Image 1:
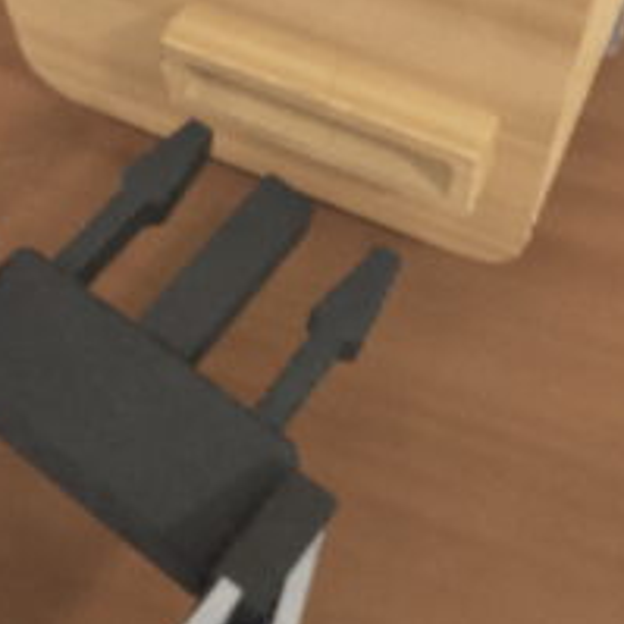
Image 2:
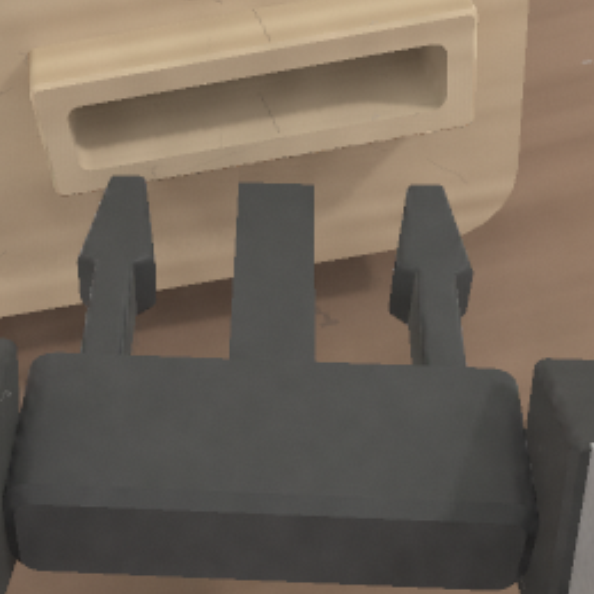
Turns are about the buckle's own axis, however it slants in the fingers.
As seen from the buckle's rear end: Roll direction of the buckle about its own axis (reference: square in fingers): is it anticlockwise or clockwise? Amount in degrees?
0°
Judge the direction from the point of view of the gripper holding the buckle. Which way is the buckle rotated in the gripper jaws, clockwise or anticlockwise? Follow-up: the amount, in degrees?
0°
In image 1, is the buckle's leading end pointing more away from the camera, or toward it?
away
